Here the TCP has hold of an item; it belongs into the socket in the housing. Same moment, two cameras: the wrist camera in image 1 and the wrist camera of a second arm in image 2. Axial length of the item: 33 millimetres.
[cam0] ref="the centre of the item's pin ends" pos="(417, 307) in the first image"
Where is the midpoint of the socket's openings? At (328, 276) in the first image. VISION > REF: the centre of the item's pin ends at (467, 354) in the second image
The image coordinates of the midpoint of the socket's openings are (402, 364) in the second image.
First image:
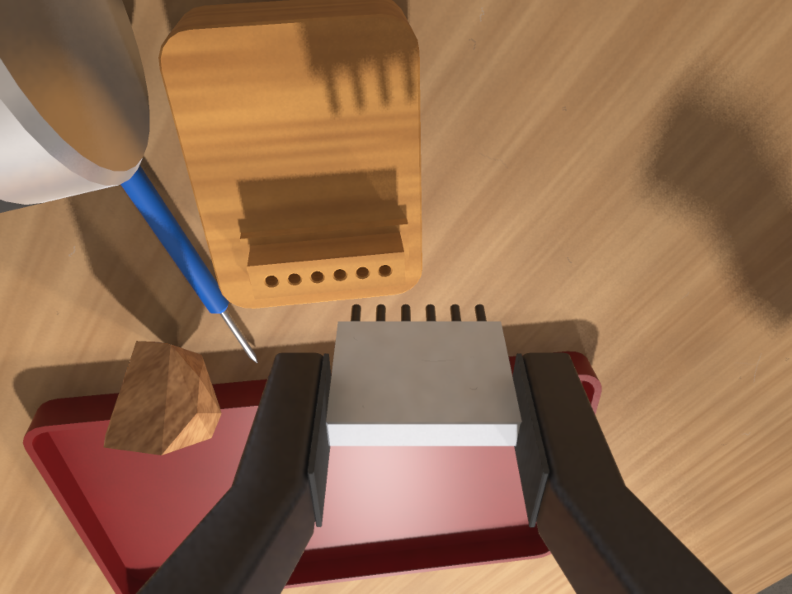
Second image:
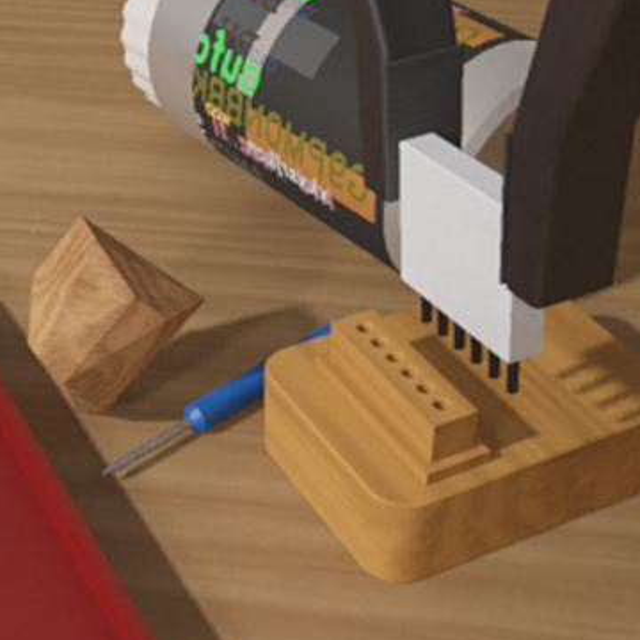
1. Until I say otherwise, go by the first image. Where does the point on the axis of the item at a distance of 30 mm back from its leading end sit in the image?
(422, 422)

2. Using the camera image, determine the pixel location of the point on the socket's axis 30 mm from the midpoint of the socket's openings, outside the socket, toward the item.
(331, 369)

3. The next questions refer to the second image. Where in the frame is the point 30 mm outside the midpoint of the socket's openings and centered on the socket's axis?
(414, 220)

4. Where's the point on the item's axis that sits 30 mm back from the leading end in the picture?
(470, 187)

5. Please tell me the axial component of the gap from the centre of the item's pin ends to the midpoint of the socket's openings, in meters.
0.014 m

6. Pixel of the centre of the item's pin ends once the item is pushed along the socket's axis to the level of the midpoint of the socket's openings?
(459, 421)

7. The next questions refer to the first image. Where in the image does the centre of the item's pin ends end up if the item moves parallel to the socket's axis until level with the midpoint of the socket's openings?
(409, 268)

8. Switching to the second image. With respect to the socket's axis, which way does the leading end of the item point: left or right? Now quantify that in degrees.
Right, 4.8°

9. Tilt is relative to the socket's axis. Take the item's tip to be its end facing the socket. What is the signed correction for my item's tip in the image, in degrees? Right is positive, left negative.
-4.8°

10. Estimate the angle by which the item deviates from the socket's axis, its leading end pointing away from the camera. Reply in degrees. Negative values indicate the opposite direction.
-4.4

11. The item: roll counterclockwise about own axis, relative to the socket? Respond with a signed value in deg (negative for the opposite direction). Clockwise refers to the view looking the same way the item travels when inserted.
-2.0

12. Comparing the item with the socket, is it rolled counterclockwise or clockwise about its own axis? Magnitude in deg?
Clockwise, 2.0°

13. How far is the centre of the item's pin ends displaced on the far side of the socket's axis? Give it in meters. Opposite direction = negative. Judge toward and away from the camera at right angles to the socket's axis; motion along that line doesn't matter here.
-0.015

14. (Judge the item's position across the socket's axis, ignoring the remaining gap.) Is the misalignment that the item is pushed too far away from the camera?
No

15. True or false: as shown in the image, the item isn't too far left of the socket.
True

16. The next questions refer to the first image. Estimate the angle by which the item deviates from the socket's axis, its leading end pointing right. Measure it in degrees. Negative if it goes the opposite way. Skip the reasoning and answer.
+6.5

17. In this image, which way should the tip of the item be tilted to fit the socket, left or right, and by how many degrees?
Left, 6.5 degrees
